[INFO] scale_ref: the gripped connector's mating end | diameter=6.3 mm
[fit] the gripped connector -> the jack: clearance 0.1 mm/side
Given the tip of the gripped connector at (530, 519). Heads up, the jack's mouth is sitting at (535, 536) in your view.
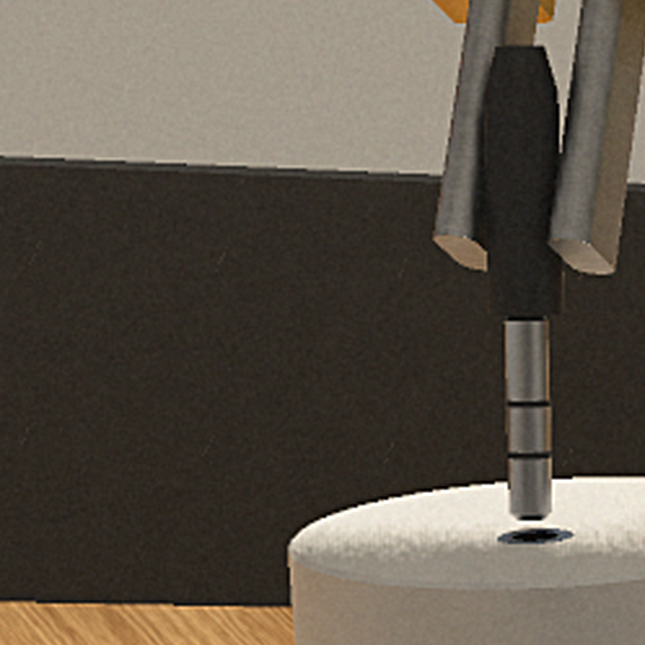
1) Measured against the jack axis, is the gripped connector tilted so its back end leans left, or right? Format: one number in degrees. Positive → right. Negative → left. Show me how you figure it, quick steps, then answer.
Tip at (530, 519)
50 mm back along its center line: (522, 176)
If it were straight, that would be at (508, 179)
The difference has a component of 14.2 px right
At about 6.9 px/mm, that's 14.2 / 6.9 = 2.1 mm
Its back end leans asin(2.1 / 50) = 2° that way, so its tip points left
Final answer: 2
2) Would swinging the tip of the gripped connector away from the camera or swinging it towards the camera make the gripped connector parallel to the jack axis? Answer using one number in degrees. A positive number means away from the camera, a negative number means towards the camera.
5
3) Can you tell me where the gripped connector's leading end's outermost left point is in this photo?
(515, 519)
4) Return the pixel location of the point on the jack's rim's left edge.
(512, 537)
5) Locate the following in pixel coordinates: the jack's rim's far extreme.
(535, 532)
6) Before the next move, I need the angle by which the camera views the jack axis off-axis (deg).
79
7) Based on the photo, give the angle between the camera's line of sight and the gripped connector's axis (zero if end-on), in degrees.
83
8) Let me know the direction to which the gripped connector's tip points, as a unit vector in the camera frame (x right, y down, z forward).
[0.02, 1.00, 0.01]
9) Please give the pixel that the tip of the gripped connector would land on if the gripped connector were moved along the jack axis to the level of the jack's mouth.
(531, 529)
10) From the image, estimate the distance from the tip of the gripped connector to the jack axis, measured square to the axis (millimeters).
5.1
